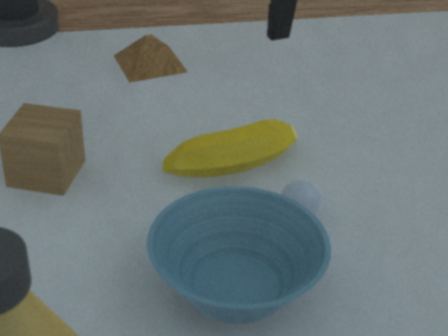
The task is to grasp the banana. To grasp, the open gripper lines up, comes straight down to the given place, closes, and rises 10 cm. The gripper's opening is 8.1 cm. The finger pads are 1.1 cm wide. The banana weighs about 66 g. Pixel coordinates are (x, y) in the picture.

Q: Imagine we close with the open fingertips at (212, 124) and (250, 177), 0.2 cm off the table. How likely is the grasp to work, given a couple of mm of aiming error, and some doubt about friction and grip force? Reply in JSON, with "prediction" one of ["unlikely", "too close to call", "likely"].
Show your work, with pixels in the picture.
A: Way in: clear.
The fingers overlap it by 2.8 cm from their tips.
Width at the pads: 3.5 cm
Once gripped, the pads press on it about 5° from head-on.
Weight: about 66 g
Center of mass: (237, 148), 0.4 cm horizontally from the middle of where it's gripped
The pads can hold that.
Answer: {"prediction": "likely"}
